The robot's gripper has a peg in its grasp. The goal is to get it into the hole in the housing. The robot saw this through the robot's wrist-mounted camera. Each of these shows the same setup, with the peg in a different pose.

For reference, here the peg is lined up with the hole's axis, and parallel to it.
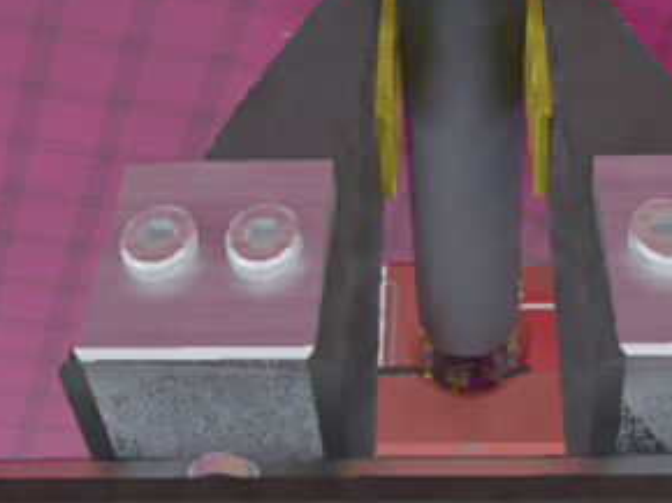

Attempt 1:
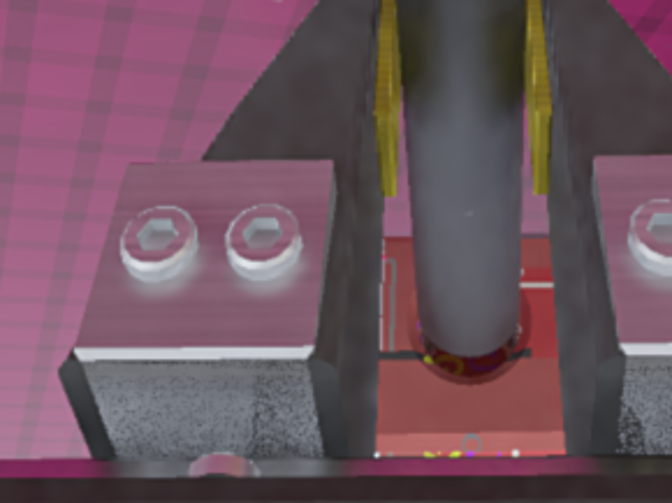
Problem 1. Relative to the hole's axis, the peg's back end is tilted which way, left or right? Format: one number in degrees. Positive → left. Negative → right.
-2
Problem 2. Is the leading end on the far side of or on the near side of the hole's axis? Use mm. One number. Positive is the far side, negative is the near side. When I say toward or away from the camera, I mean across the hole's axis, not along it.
0
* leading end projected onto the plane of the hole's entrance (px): [469, 319]

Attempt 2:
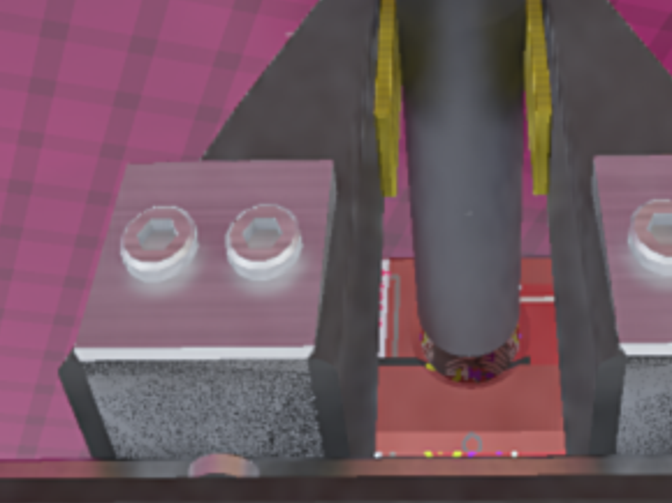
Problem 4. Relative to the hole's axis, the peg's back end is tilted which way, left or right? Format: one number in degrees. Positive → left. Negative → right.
0
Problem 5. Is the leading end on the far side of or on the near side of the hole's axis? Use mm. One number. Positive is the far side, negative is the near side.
-3
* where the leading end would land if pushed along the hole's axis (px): [469, 348]

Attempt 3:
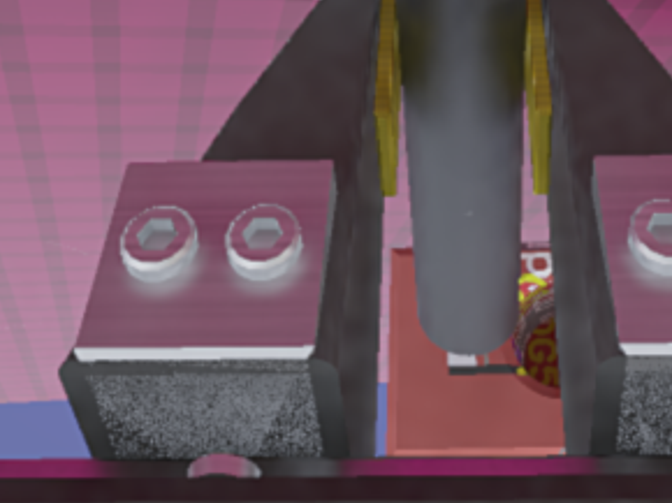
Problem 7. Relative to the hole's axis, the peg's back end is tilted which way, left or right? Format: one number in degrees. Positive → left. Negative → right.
-6
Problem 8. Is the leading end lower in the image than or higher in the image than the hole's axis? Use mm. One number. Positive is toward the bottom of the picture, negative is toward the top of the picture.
-1
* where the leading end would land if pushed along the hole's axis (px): [478, 328]

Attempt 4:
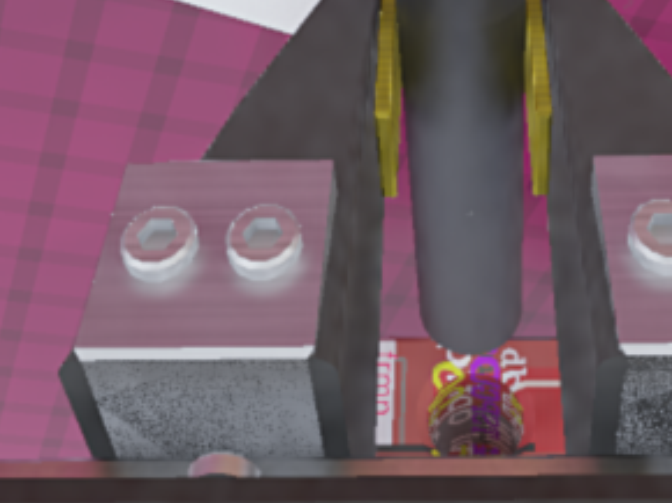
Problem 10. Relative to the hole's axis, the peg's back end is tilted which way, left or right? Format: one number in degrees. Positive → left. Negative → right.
0
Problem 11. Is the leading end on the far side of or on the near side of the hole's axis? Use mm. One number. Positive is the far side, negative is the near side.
3
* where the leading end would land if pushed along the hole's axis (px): [472, 395]

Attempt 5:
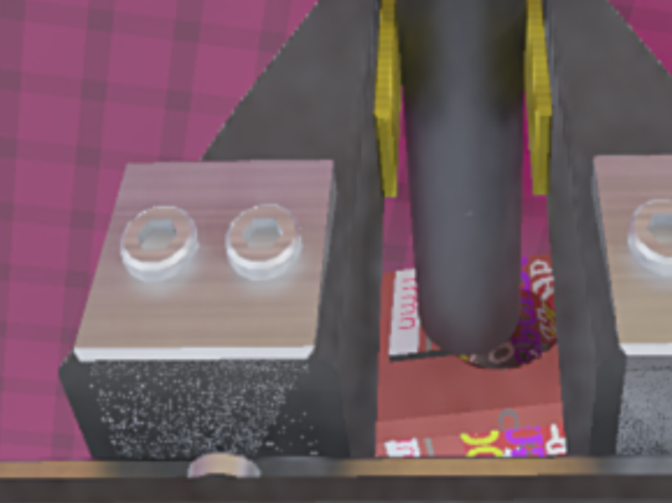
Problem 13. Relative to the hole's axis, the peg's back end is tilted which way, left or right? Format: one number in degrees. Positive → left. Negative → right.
-7
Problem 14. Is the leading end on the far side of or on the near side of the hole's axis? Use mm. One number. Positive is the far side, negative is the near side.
-2
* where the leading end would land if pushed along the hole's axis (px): [474, 334]

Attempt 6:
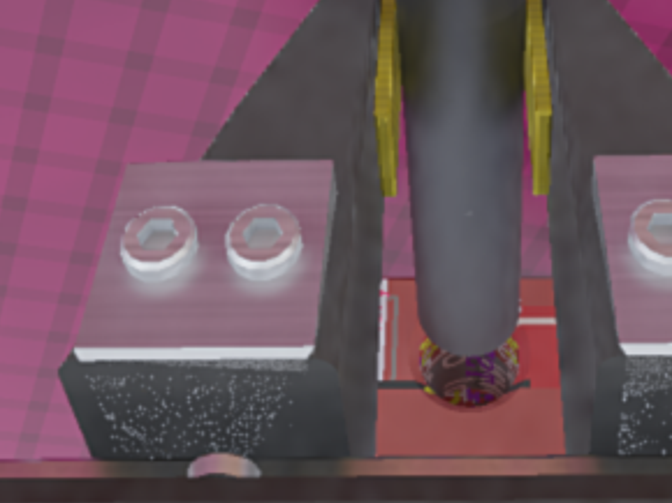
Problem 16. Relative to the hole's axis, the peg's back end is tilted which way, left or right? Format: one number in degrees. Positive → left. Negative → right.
0
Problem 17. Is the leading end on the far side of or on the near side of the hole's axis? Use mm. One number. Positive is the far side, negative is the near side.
0
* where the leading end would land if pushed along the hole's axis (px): [469, 351]

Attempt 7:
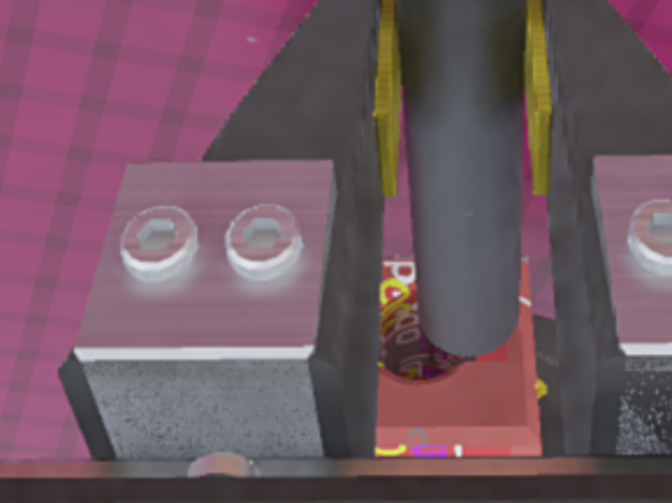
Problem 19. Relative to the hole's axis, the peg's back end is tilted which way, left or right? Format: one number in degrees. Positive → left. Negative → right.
0
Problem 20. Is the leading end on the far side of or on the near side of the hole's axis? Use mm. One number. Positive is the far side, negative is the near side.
-6
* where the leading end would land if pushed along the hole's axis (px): [469, 361]
